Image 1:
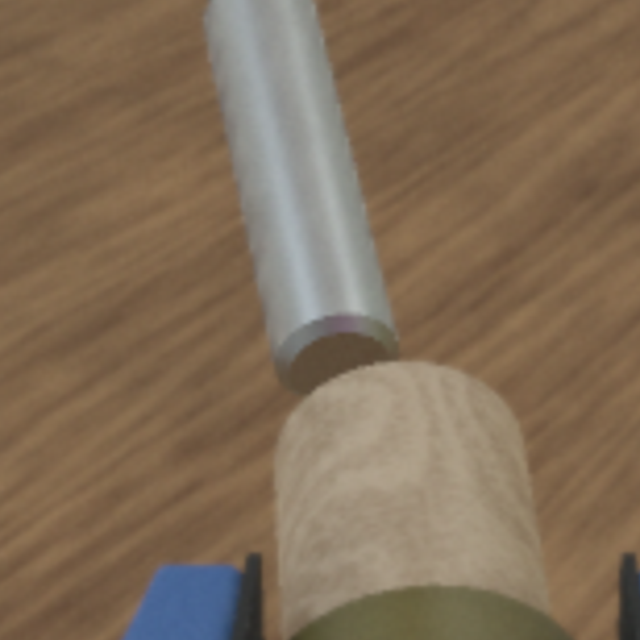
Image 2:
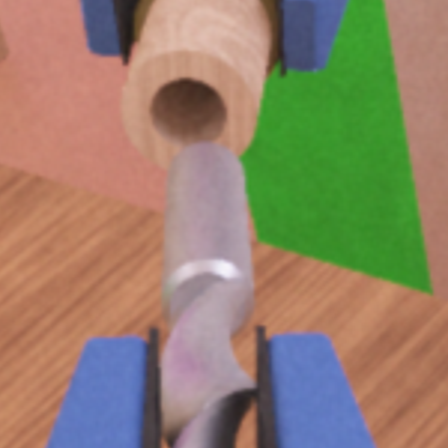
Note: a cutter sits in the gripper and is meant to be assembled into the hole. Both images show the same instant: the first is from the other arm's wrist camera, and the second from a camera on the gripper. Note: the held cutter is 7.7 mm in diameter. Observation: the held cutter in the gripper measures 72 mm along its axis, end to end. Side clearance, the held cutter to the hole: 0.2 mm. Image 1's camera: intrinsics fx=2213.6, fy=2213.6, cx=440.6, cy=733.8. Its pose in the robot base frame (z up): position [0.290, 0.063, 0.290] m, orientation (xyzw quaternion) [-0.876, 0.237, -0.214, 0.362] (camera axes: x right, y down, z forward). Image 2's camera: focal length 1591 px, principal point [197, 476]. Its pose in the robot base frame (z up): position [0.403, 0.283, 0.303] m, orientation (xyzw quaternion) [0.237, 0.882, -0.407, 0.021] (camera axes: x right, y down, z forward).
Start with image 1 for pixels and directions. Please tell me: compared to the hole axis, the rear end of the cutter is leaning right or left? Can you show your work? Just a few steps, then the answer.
Leading end at [339, 368]
30 mm back along its center line: [264, 37]
If it were straight, that would be at [318, 104]
The difference has a component of 47.1 px left
At about 14.57 px/mm, that's 47.1 / 14.57 = 3.2 mm
Its rear end leans asin(3.2 / 30) = 6° that way, so its leading end points right
Answer: Left
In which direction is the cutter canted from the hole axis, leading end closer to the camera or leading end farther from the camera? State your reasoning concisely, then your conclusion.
Leading end at [339, 368]
30 mm back along its center line: [264, 37]
If it were straight, that would be at [318, 104]
The difference has a component of 77.3 px closer to the camera
At about 13.19 px/mm, that's 77.3 / 13.19 = 5.9 mm
Its rear end leans asin(5.9 / 30) = 11° that way, so its leading end points farther from the camera
Answer: Farther
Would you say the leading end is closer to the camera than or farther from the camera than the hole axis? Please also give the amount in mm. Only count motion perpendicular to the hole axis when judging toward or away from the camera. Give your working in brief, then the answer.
Image 1: leading end at [339, 368], hole at [399, 462]
Image 2: leading end at [205, 177], hole at [188, 113]
Let g be the gap along the axis, d the offset away from image 1's camera, and s the offset to the right in image 1
s ≈ -3.0 mm
In image 1 it looks 6.0 mm out along the axis: 0.64 g - 0.77 d - 0.01 s = 6.0
In image 2 it looks 5.5 mm out along the axis: 0.47 g + 0.86 d + 0.17 s = 5.5
Solving: g = 10.7 mm, d = 1.1 mm
Answer: Farther, 1.1 mm
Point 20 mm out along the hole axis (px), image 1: [378, 258]
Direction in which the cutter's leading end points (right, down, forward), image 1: [0.19, 0.83, -0.52]
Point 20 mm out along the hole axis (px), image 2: [163, 213]
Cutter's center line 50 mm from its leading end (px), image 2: [209, 403]
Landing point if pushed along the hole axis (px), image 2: [216, 126]
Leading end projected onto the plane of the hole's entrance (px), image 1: [348, 482]
